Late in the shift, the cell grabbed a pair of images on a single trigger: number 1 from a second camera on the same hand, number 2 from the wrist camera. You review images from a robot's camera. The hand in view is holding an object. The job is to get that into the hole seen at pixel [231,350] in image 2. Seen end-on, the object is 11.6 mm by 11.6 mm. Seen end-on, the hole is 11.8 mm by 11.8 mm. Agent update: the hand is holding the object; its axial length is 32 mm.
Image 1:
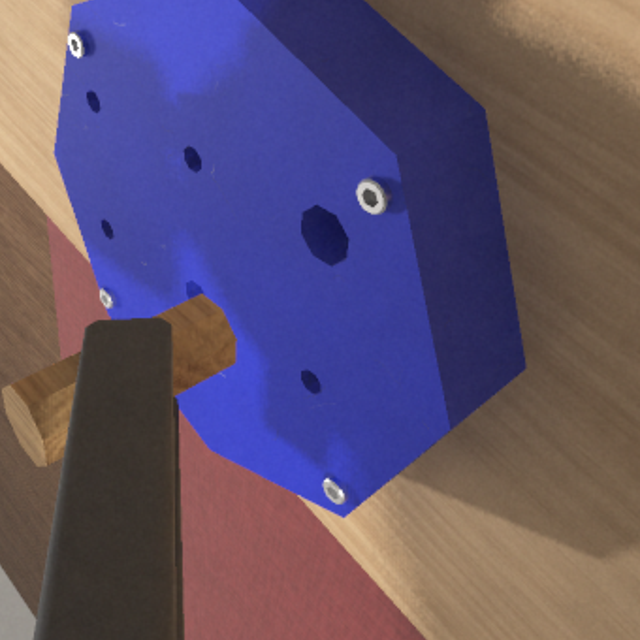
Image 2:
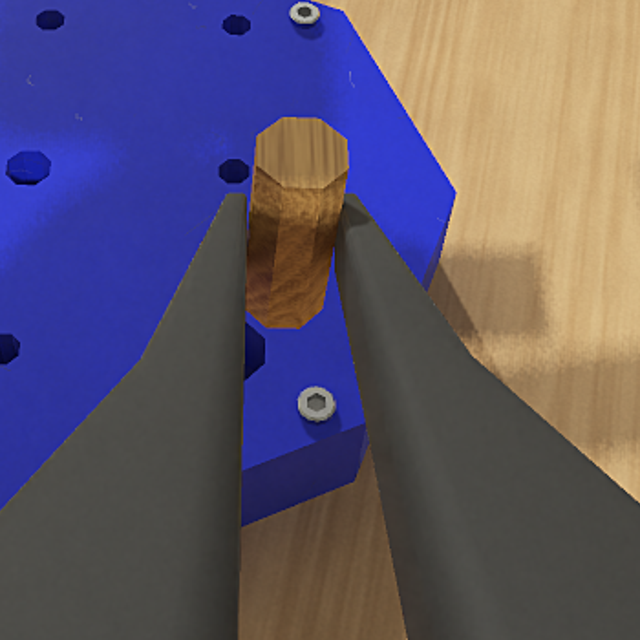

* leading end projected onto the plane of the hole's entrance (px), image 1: (379, 233)
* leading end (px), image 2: (282, 294)
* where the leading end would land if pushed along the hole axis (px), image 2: (271, 416)
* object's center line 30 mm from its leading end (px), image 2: (301, 162)
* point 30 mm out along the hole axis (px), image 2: (233, 254)
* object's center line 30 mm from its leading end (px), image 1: (37, 419)
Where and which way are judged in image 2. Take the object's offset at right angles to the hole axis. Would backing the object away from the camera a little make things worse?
No
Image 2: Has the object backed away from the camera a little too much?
No
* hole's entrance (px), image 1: (324, 235)
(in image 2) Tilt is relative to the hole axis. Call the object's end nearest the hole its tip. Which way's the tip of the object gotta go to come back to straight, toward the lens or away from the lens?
Away
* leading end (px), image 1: (211, 331)
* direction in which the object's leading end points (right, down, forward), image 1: [0.81, -0.36, 0.47]
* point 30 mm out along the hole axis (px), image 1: (203, 302)
